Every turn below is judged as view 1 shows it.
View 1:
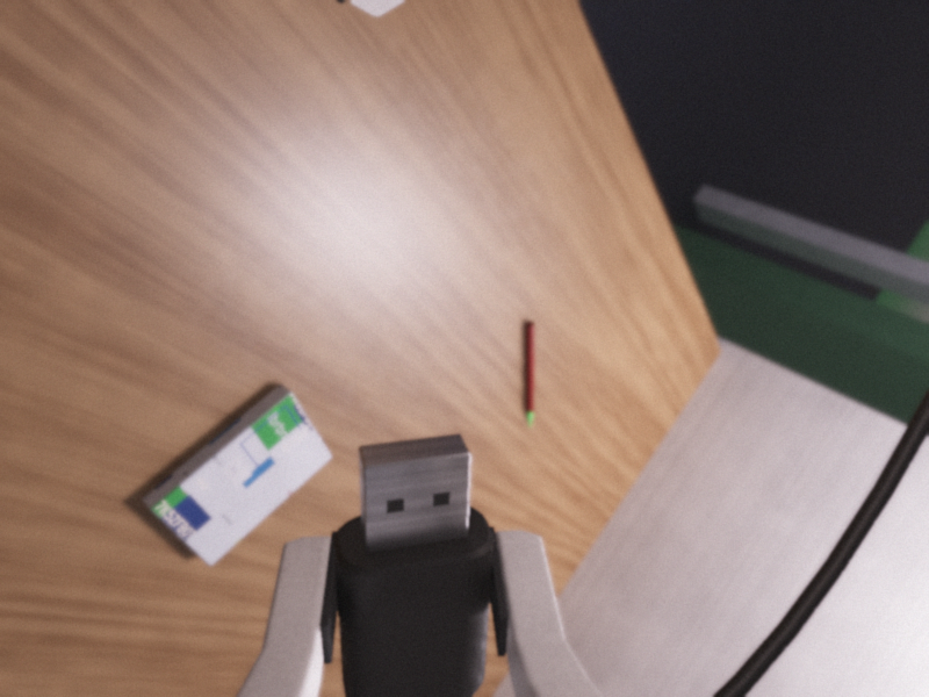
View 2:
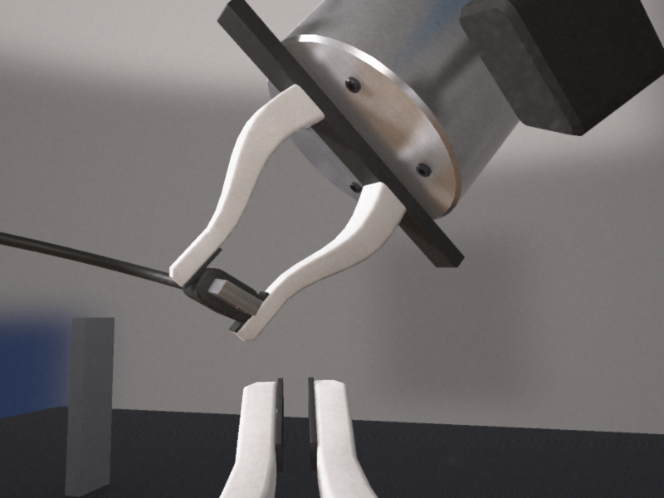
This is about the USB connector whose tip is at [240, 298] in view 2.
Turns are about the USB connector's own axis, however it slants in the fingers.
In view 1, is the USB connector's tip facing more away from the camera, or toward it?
Toward

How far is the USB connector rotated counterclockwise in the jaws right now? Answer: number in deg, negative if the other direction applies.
+11.3

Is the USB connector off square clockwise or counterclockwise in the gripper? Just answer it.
Counterclockwise
